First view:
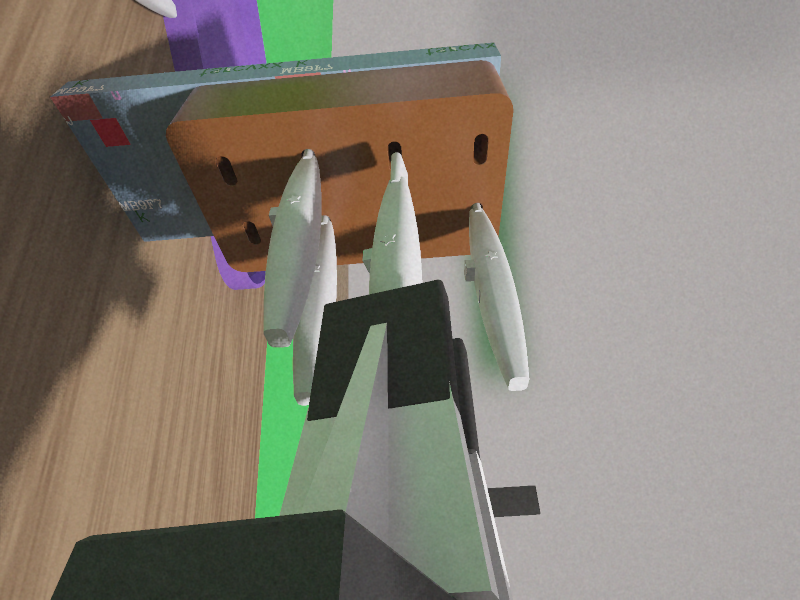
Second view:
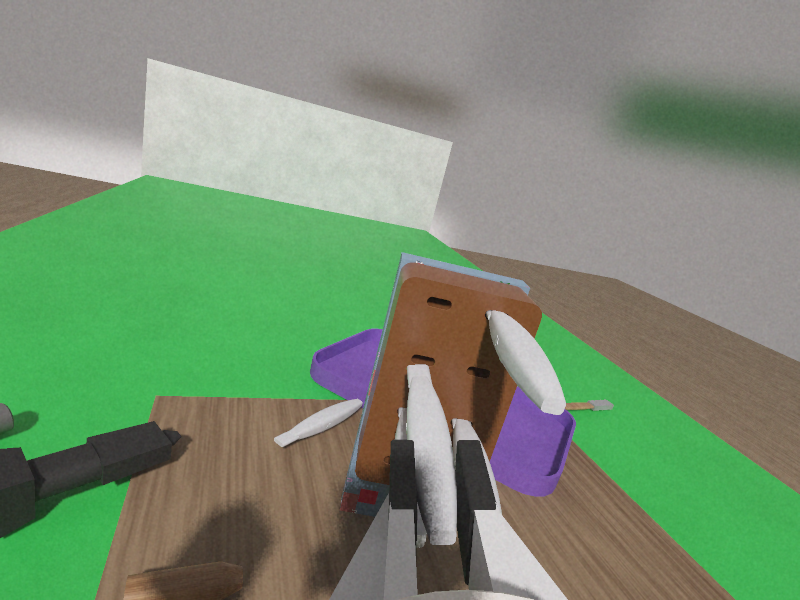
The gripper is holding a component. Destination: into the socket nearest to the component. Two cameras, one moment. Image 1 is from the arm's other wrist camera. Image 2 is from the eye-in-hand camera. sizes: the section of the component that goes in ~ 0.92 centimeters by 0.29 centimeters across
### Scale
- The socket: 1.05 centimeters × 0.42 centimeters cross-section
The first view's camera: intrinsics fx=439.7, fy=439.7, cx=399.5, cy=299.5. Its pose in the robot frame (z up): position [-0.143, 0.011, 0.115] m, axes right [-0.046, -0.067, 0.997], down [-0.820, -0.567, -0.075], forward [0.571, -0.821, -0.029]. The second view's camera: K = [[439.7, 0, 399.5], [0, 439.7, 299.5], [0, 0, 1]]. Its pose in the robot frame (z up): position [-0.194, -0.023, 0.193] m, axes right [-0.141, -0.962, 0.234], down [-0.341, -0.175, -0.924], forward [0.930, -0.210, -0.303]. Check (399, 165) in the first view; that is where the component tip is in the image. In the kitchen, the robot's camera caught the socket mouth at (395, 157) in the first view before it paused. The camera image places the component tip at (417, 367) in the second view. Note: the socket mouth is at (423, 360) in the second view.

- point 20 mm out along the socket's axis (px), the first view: (397, 193)
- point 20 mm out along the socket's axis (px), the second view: (426, 383)
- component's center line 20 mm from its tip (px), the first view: (398, 208)
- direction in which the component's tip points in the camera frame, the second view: [-0.04, -0.37, 0.93]
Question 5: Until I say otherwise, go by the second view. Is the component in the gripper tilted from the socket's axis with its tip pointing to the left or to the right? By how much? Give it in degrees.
1.2° left
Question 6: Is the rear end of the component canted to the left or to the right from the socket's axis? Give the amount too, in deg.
1.2° right
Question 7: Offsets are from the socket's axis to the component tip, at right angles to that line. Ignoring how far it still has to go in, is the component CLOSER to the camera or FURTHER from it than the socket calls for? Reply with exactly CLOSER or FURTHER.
CLOSER
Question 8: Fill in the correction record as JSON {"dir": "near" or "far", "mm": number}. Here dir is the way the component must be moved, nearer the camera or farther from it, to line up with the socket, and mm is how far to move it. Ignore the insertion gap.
{"dir": "far", "mm": 2.5}
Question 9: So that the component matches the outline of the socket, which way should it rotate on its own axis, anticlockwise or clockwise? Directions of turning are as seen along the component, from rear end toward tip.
clockwise
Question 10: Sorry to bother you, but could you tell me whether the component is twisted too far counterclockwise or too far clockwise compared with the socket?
Counterclockwise
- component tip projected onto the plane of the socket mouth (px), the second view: (416, 356)
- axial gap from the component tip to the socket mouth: 10.7 mm
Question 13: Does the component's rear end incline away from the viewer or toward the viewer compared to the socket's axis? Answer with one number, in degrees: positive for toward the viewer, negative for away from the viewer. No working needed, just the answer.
-3.8
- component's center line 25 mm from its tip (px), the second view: (423, 403)
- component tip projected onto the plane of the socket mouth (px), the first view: (398, 147)
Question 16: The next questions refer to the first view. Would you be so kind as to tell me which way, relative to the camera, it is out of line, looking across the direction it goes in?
Toward the camera
